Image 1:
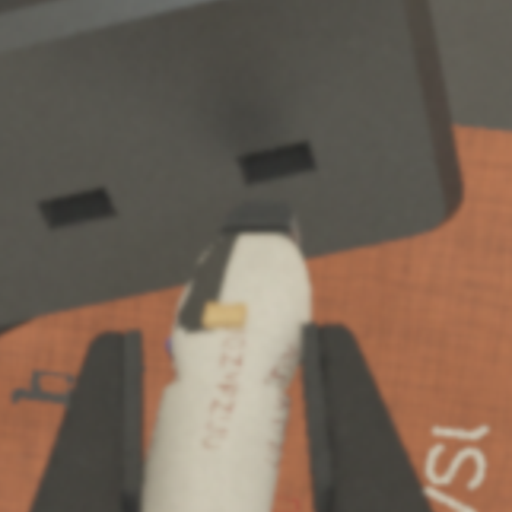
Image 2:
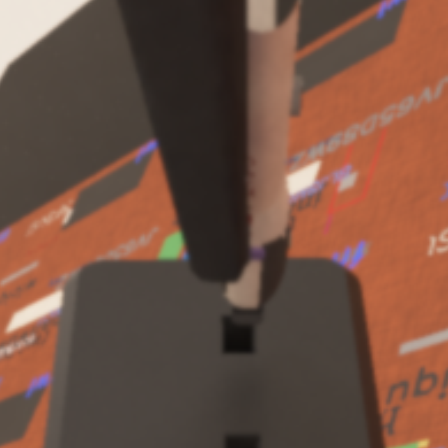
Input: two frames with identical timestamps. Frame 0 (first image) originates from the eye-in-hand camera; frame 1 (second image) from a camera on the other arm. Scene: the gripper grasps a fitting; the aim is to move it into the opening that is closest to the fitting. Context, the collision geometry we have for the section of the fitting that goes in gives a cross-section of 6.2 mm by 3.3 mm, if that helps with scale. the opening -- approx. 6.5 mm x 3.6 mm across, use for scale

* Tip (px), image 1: (266, 210)
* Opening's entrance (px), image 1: (277, 163)
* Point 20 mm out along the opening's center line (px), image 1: (293, 328)
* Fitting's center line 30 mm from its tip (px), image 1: (205, 492)
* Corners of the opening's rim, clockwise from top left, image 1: (237, 157), (307, 141), (316, 170), (247, 185)
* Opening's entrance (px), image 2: (238, 333)
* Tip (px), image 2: (247, 309)
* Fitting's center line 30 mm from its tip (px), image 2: (257, 89)
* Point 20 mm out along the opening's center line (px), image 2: (240, 179)
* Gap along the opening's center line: 0.47 cm
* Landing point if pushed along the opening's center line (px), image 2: (246, 342)
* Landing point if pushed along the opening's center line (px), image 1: (263, 174)
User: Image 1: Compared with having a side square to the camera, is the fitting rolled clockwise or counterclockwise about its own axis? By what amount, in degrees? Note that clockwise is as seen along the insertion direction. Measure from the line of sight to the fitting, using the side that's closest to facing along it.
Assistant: Counterclockwise, 20°
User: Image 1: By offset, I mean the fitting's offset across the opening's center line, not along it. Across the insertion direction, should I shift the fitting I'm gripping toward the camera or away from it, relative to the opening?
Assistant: I should shift it toward the camera.
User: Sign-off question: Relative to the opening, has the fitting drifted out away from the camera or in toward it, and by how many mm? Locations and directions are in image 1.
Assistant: Out away from the camera, 1.1 mm
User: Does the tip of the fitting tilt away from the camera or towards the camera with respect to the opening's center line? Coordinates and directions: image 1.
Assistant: Towards
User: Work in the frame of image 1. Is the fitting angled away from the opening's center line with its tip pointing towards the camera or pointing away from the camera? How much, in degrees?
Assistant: Towards, 3°
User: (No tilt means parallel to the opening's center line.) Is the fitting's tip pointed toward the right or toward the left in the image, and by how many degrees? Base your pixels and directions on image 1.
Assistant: Toward the right, 13°
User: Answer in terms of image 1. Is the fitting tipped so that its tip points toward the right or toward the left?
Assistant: Its tip points toward the right.
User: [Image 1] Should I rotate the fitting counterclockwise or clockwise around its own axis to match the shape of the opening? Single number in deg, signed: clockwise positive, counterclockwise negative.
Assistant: -2
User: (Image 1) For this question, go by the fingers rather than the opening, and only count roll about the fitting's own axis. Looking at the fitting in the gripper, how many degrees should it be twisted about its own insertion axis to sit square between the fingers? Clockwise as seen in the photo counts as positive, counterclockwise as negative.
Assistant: 12°
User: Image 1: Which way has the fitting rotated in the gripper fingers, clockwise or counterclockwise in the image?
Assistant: Counterclockwise
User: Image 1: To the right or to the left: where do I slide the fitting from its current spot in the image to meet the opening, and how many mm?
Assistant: To the right, 1.4 mm
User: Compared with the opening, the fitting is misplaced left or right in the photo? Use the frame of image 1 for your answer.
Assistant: Left
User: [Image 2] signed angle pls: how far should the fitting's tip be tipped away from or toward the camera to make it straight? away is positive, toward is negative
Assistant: -13°
